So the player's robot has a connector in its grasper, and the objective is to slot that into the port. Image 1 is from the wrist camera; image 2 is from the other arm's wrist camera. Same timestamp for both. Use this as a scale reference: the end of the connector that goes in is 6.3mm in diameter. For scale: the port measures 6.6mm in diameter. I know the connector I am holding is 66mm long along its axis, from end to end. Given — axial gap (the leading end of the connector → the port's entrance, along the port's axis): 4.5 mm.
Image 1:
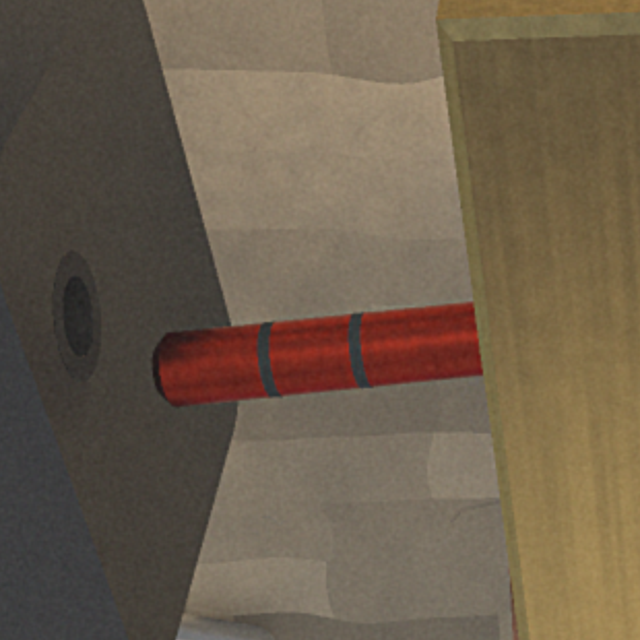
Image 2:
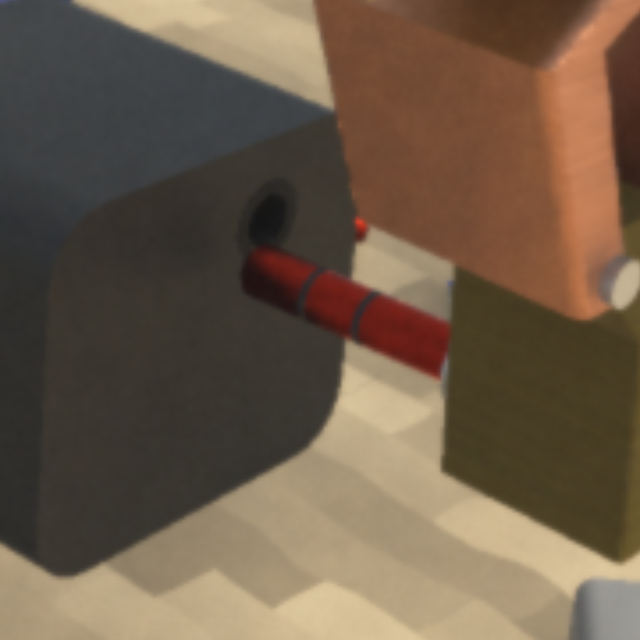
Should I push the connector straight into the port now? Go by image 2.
Not yet. Swing the connector's tail end 2 deg towards the camera, pivoting on its tip. Shift the connector 5.6 mm up in the image and 5.2 mm away from the camera. Then push it straight in.
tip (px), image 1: (161, 371)
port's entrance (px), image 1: (77, 316)
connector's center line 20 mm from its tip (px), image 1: (399, 346)
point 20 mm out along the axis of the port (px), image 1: (328, 300)
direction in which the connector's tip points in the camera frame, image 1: [-0.99, 0.10, -0.01]
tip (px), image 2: (252, 267)
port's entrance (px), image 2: (267, 220)
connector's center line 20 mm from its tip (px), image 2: (393, 328)
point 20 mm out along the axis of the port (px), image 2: (400, 280)
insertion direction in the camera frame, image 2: [-0.78, -0.30, 0.55]
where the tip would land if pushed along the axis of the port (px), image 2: (223, 253)
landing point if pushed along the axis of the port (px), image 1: (107, 374)
